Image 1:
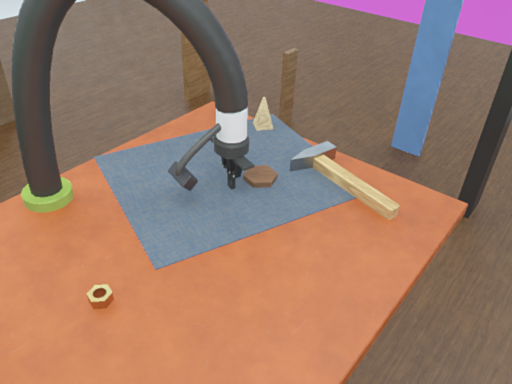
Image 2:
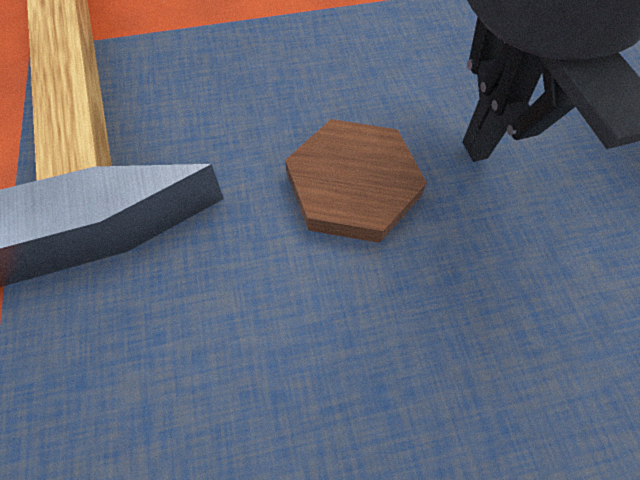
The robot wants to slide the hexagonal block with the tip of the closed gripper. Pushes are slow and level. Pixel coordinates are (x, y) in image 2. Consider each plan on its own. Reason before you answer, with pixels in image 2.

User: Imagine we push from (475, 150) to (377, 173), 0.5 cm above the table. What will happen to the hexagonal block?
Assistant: Center of mass: (354, 178)
Looking along the push, its line passes 0.1 cm right of the center of mass.
That leaves almost no lever to turn it.
Answer: It slides along with almost no turn.

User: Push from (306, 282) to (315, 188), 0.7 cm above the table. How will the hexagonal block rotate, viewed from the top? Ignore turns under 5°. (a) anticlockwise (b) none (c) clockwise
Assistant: Center of mass: (354, 178)
Looking along the push, its line passes 2.0 cm left of the center of mass.
Pushing on the left turns it clockwise.
Answer: c

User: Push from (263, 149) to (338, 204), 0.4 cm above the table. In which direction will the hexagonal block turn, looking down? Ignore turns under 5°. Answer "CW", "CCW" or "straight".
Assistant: Center of mass: (354, 178)
Looking along the push, its line passes 1.7 cm right of the center of mass.
Pushing on the right turns it counterclockwise.
Answer: CCW

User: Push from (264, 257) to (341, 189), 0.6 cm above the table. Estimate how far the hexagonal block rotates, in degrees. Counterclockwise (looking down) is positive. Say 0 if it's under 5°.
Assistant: Center of mass: (354, 178)
The line of the push goes through the center of mass.
That leaves almost no lever to turn it.
Answer: 0

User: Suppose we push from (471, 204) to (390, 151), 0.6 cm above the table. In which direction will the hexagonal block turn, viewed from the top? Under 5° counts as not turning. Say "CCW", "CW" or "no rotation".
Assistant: Center of mass: (354, 178)
Looking along the push, its line passes 2.7 cm right of the center of mass.
Pushing on the right turns it counterclockwise.
Answer: CCW

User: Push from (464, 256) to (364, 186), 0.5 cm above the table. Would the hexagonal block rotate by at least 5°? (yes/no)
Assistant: Center of mass: (354, 178)
The line of the push goes through the center of mass.
That leaves almost no lever to turn it.
Answer: no
